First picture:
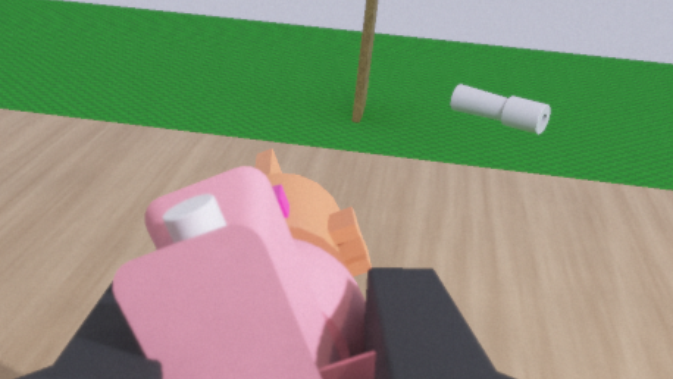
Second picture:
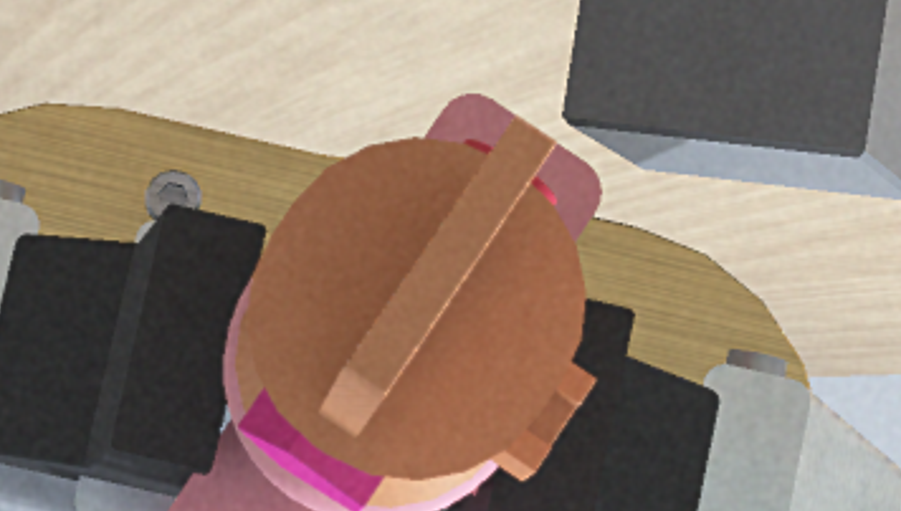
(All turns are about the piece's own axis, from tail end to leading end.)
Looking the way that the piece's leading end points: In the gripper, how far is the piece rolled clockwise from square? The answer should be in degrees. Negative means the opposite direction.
-22

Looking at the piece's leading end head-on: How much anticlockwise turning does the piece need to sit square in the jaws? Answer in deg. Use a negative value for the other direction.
22

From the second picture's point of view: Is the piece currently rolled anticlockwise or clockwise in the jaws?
Clockwise
